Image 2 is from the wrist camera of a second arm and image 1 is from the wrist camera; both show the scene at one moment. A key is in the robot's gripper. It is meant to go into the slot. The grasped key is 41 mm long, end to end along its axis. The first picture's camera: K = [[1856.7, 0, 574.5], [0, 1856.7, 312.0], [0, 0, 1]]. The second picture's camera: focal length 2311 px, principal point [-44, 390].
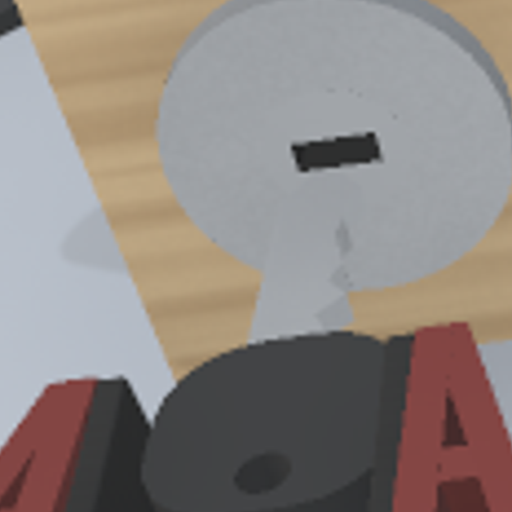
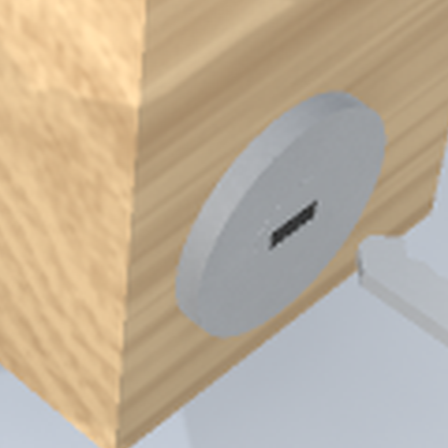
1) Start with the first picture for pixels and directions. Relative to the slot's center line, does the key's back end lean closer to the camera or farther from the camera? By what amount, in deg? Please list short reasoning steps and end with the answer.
If it were straight, the key would be seen about 37° from end-on
It's seen about 35° from end-on
Its back end leans 37 - 35 = 2° closer to the camera, so its tip points farther from the camera
So: Closer, 2 degrees
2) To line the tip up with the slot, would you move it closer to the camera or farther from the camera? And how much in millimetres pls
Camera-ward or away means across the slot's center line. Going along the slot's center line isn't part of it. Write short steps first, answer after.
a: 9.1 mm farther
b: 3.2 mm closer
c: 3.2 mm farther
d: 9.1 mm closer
The first picture: tip at [331, 185], slot at [336, 152]
The second picture: tip at [363, 247], slot at [293, 224]
Let g be the gap along the axis, d the offset away from the first picture's camera, and s the offset to the right in the first picture
s ≈ 0.0 mm
In the first picture it looks 2.8 mm out along the axis: 0.58 g + 0.81 d = 2.8
In the second picture it looks 7.9 mm out along the axis: 0.92 g + 0.2 d + 0.34 s = 7.9
Solving: g = 9.3 mm, d = -3.2 mm
So: c
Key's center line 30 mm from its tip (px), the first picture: [284, 421]
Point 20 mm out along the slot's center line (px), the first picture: [311, 294]
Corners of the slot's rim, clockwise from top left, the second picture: [271, 233], [317, 198], [314, 216], [268, 251]
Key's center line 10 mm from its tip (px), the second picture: [432, 295]
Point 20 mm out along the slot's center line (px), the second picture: [426, 323]
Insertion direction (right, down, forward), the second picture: [-0.67, -0.58, 0.46]
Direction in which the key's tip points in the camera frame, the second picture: [-0.68, -0.56, 0.48]
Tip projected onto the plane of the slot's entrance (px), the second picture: [302, 203]
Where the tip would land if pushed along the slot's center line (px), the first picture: [342, 124]
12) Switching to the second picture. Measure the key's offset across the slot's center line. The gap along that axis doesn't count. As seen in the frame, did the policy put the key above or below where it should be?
Above
